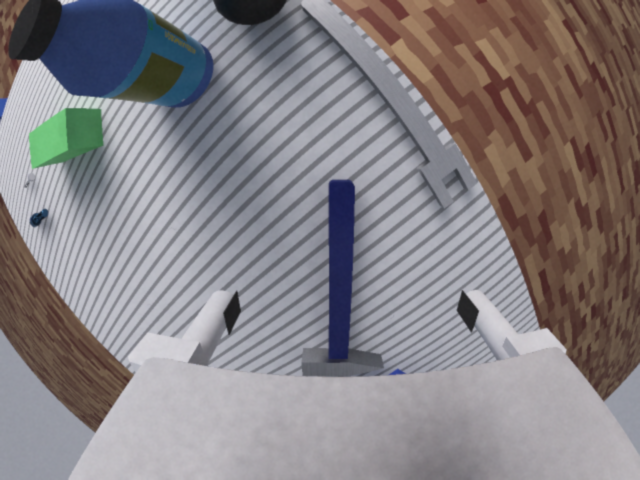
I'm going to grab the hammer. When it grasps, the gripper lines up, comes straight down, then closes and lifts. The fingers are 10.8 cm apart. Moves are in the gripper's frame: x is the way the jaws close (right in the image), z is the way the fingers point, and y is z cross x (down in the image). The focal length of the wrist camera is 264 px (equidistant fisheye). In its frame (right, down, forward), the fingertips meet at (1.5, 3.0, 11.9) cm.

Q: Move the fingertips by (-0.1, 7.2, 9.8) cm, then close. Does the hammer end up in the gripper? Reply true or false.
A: true
